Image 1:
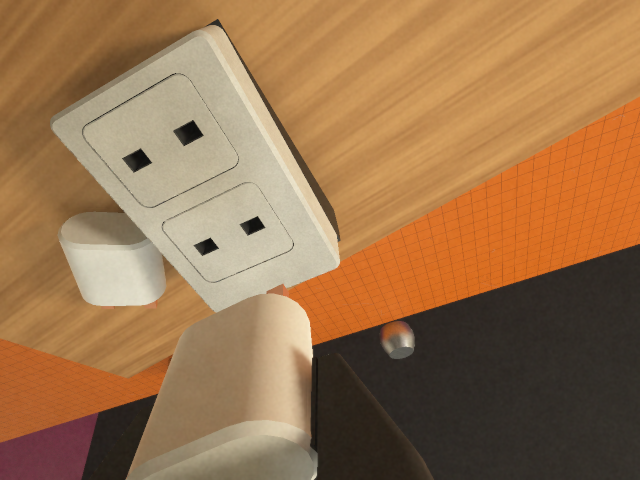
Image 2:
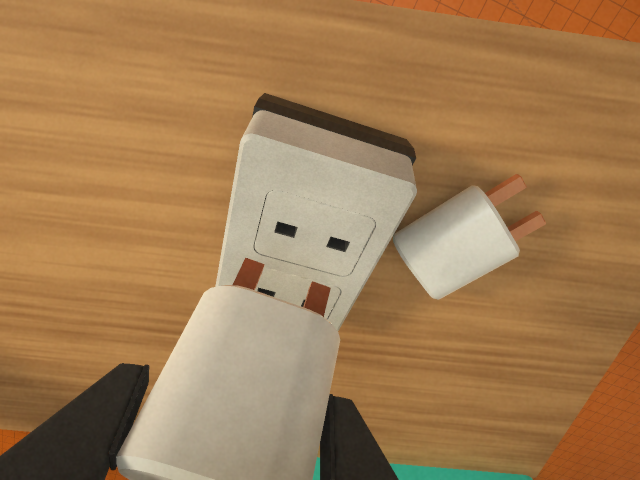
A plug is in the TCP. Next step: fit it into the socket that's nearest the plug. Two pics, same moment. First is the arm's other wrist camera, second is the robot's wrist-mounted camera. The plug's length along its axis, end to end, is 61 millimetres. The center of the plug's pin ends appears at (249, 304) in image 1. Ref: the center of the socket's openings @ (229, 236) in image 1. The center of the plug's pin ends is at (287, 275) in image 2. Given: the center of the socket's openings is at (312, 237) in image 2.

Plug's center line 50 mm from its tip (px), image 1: (229, 435)
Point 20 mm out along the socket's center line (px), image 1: (219, 266)
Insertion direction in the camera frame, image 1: [-0.03, -0.55, 0.83]
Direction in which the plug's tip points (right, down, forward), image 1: [-0.08, -0.43, 0.90]
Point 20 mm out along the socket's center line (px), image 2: (306, 272)
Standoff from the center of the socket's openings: 33.3 mm
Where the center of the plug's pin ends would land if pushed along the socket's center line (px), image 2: (300, 212)
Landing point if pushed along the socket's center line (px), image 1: (259, 248)
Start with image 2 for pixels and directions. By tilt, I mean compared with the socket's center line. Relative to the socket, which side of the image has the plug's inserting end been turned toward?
Right
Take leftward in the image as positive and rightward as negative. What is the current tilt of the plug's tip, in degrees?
-7°
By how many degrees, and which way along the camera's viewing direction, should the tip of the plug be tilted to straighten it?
5° away from the camera
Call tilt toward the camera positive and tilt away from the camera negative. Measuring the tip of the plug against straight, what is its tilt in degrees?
+5°
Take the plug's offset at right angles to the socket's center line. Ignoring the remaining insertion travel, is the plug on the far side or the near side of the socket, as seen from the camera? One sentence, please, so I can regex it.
It is on the near side.
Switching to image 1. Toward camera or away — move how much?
2.4 mm toward the camera.
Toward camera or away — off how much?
2.4 mm away from the camera.
